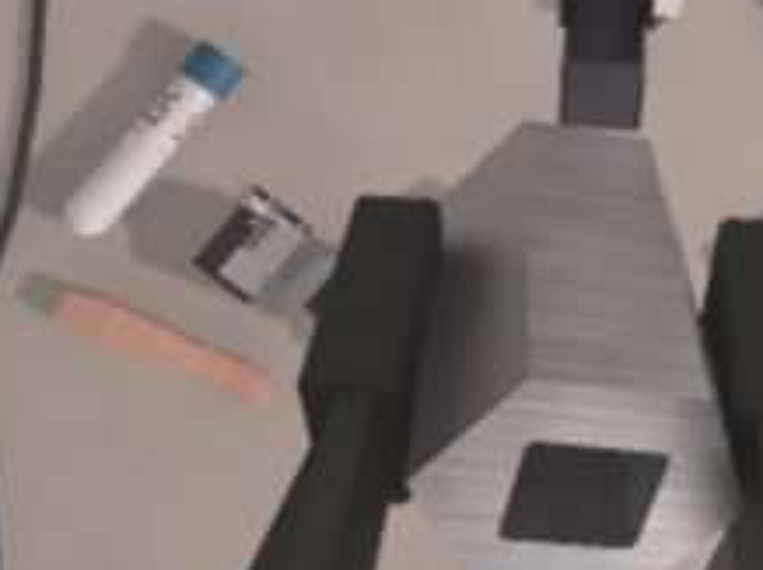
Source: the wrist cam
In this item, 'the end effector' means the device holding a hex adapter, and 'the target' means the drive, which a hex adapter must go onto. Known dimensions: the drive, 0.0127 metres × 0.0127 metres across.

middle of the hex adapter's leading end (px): (562, 217)
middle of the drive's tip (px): (601, 101)
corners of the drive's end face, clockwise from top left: (567, 69), (639, 74), (634, 130), (564, 126)
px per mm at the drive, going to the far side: 5.3
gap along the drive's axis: 2.59 cm
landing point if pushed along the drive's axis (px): (573, 92)
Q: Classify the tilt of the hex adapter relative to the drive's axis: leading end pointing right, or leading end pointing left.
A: left
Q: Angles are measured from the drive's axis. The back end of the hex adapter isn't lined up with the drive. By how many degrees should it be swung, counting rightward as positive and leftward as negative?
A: -6°
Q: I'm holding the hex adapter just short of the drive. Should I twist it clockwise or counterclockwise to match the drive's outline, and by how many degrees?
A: Counterclockwise, 11 degrees.
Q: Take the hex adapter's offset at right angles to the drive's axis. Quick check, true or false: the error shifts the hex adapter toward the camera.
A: True
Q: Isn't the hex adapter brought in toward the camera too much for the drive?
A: Yes
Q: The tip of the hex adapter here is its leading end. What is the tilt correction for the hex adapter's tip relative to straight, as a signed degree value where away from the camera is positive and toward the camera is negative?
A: -7°
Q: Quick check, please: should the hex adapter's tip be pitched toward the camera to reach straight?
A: Yes
